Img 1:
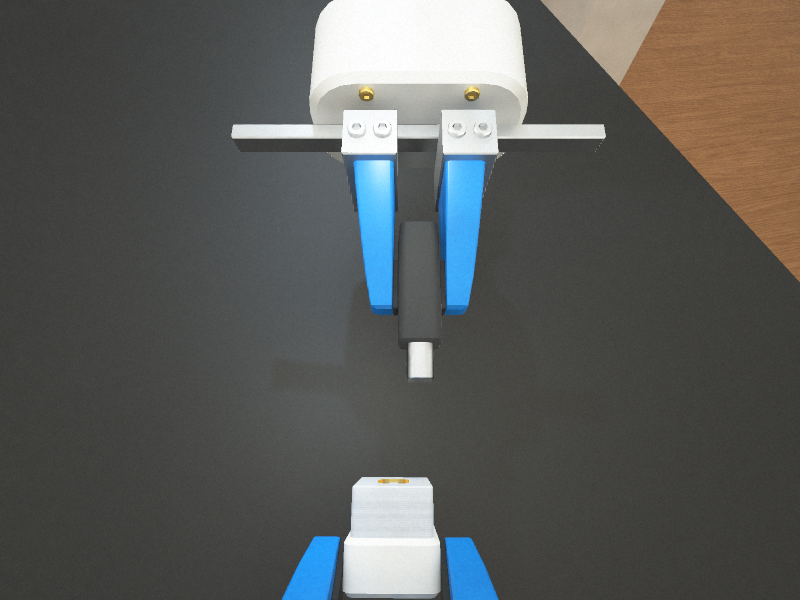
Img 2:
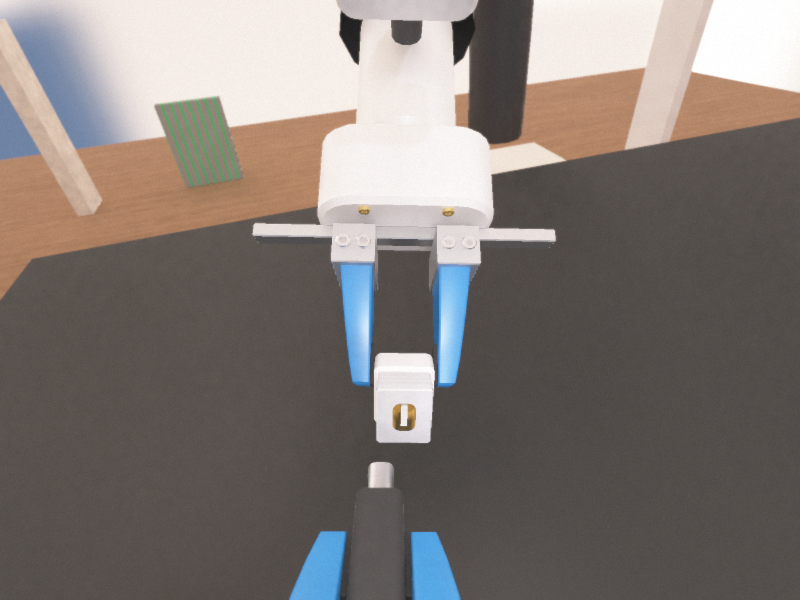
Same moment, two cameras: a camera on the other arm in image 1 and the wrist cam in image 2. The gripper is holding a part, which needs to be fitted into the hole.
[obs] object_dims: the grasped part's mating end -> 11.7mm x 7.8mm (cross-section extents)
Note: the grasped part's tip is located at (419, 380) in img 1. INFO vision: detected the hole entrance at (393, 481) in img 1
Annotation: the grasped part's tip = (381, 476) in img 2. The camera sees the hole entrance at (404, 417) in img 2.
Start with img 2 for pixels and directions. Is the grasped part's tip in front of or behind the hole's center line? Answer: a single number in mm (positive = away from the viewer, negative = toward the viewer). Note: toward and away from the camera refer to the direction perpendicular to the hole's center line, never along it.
-0.1

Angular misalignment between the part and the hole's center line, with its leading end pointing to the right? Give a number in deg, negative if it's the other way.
0

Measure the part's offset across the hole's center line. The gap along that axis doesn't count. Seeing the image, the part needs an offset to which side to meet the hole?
The right

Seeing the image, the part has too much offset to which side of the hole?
The left
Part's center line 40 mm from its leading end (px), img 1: (418, 257)
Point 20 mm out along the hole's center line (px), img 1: (394, 407)
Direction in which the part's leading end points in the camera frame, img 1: [0.00, 0.95, -0.31]
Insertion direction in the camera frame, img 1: [0.00, 0.95, -0.31]
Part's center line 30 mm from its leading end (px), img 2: (377, 572)
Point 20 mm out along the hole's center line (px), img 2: (405, 457)
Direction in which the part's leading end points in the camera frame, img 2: [-0.01, -0.40, 0.92]
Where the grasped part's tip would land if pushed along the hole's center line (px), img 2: (383, 417)
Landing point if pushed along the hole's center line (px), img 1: (420, 481)
